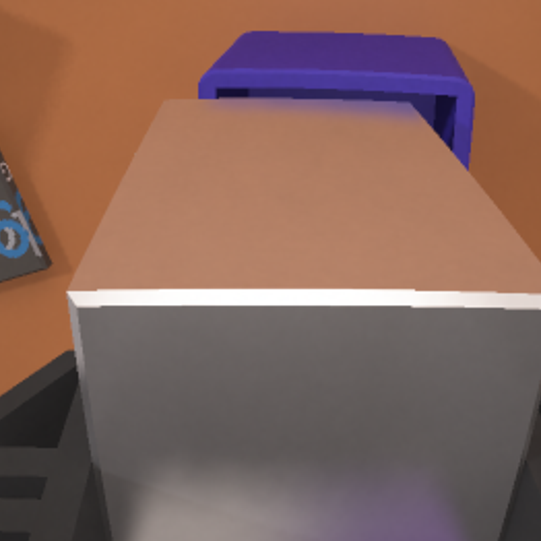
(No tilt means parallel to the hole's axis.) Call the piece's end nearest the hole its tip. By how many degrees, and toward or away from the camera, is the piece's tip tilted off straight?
3 degrees, away from the camera.
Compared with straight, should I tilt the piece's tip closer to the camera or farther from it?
Closer to the camera.
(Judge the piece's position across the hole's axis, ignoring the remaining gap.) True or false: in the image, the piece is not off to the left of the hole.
False
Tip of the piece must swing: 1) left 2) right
2
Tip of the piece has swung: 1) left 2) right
1
